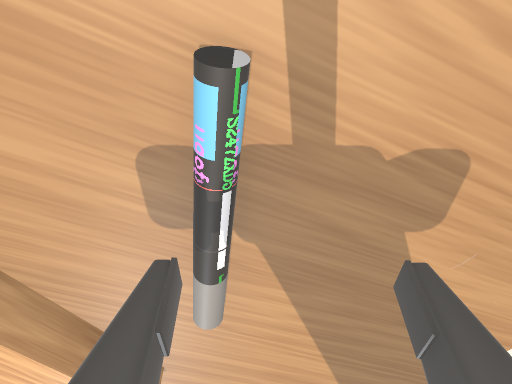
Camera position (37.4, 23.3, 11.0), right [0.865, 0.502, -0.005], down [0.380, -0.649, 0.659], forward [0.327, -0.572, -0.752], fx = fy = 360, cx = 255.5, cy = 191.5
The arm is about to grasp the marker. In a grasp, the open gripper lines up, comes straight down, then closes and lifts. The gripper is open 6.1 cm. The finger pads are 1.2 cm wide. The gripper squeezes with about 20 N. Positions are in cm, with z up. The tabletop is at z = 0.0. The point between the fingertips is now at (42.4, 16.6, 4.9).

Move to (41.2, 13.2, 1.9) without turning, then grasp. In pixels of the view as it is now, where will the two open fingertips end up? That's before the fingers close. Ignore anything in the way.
(129, 244) and (288, 246)

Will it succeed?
No.

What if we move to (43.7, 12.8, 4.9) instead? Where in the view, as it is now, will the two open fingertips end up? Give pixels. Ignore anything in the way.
(173, 338) and (347, 340)

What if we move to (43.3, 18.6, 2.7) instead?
(247, 184) and (449, 187)
